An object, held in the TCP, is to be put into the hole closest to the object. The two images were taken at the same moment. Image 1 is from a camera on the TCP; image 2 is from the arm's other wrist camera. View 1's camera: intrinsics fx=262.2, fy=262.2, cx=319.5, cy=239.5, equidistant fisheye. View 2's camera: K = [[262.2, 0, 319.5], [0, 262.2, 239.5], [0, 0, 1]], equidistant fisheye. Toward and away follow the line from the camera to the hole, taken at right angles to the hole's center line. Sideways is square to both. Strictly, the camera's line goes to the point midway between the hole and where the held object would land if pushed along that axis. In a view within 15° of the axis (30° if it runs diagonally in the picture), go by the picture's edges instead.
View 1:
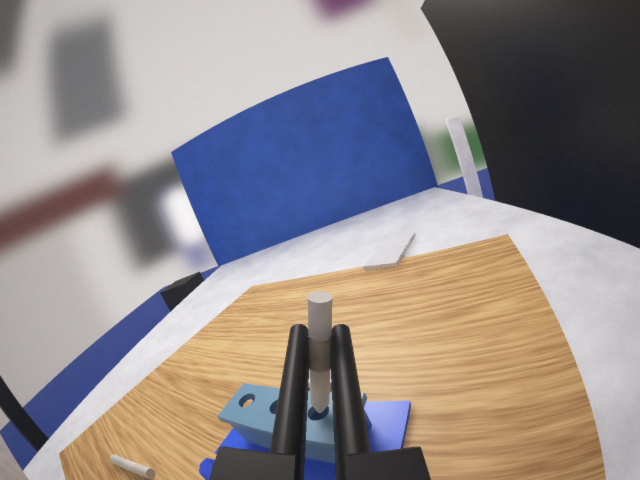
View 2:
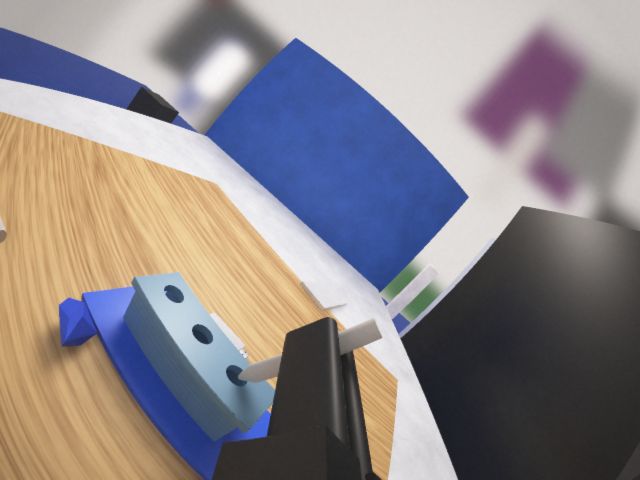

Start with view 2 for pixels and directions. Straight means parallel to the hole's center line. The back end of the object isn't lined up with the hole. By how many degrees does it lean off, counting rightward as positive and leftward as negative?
+20°
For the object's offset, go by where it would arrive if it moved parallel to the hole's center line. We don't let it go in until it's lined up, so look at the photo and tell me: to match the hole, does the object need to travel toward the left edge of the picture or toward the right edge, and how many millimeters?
Toward the left edge, 1 mm
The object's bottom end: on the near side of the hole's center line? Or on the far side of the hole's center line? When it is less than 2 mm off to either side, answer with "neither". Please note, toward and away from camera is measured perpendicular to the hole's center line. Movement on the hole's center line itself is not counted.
neither
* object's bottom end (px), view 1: (319, 411)
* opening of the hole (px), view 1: (318, 411)
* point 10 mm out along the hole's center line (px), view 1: (310, 400)
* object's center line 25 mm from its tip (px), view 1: (319, 378)
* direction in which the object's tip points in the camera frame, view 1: [0.00, 0.97, 0.26]
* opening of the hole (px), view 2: (236, 375)
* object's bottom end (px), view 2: (239, 377)
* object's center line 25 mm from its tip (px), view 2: (285, 363)
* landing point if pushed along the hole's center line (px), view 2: (238, 378)
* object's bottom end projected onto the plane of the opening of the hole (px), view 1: (320, 412)
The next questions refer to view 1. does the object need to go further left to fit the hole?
yes
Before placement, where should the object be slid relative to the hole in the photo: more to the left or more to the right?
It should be slid more to the left.
